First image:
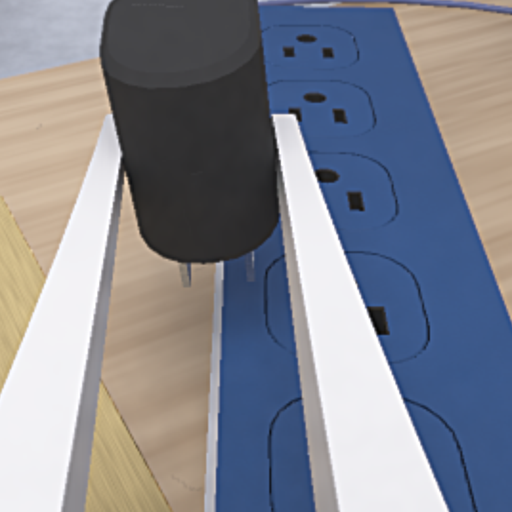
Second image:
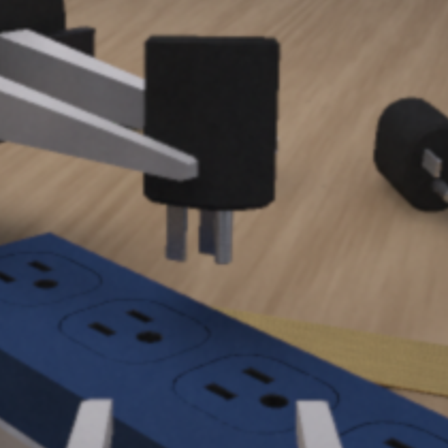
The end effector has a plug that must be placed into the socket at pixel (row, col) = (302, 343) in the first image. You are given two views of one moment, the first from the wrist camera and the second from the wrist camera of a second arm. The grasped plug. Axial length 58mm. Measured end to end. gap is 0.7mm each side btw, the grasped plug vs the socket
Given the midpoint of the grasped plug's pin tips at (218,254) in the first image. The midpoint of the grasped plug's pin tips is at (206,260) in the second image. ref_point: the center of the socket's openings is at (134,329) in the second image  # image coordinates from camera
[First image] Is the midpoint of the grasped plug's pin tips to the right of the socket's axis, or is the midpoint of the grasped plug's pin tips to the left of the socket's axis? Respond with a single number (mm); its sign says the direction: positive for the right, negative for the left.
-26.1

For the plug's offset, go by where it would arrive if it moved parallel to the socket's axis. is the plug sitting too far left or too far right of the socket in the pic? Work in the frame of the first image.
too far left

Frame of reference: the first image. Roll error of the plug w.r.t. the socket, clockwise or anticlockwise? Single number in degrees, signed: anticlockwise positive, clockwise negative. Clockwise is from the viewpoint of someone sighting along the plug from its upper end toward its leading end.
3

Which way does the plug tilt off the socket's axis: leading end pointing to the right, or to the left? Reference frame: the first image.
Right

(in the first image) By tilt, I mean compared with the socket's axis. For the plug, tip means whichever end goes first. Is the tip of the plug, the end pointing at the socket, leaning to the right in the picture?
Yes

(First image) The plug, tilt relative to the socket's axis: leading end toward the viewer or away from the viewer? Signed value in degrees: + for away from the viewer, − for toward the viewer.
10

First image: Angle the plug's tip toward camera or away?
toward

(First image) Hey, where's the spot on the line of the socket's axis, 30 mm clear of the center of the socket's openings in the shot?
(354,180)

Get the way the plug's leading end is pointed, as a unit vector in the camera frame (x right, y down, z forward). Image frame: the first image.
[0.14, 0.81, 0.56]

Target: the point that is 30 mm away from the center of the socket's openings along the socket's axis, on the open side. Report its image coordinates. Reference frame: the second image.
(136,218)

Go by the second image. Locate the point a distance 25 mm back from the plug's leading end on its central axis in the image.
(208,165)

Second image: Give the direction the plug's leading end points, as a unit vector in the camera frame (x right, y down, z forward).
[-0.02, 0.97, 0.24]

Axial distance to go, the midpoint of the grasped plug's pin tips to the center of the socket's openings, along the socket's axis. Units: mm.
12.1 mm

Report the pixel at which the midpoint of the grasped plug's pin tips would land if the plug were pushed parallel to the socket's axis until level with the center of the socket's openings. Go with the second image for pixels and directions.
(204,301)

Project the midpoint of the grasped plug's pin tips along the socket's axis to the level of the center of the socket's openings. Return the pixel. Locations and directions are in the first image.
(217,301)
